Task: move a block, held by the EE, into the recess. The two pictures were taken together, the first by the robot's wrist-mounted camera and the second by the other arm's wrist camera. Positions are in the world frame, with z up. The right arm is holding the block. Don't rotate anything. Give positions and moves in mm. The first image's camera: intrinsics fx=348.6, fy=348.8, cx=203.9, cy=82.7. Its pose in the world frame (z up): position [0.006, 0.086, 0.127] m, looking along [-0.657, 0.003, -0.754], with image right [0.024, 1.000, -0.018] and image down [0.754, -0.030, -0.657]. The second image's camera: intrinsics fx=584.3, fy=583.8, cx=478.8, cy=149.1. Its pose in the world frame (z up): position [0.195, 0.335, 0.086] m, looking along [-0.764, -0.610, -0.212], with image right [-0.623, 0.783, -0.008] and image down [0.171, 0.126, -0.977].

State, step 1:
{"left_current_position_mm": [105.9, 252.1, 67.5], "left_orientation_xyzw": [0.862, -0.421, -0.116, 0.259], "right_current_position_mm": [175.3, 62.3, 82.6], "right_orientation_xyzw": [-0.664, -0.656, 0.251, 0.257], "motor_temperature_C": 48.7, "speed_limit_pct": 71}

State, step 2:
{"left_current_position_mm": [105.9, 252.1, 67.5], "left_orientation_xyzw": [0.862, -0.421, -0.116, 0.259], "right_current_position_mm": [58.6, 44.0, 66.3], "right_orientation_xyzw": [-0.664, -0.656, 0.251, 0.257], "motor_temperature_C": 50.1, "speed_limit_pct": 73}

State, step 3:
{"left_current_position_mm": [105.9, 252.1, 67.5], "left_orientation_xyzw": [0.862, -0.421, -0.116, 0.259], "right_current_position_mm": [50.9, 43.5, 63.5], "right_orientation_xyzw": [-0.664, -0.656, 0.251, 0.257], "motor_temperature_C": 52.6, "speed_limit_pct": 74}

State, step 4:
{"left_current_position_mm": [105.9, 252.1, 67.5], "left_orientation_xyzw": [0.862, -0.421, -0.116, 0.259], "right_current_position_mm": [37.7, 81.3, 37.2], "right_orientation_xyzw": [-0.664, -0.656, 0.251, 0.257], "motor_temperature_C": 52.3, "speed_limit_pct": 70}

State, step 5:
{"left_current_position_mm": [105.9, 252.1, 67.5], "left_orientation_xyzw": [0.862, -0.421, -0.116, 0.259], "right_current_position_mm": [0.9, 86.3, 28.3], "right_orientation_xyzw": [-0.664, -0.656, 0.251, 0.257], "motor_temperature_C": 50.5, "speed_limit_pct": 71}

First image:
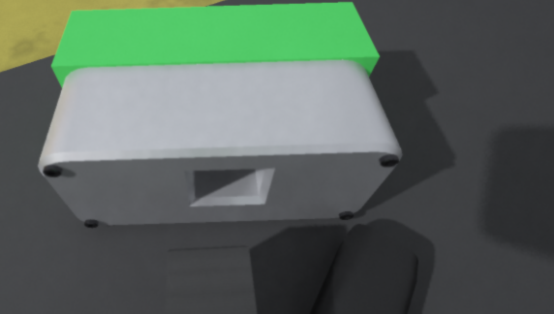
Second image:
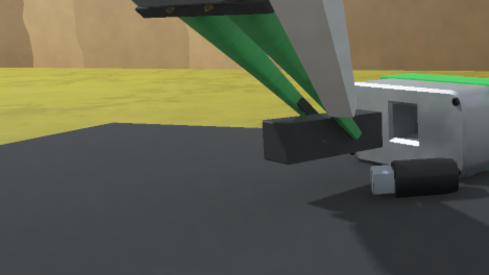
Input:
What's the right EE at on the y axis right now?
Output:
86.3
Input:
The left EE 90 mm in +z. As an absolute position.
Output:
[105.9, 252.1, 157.5]
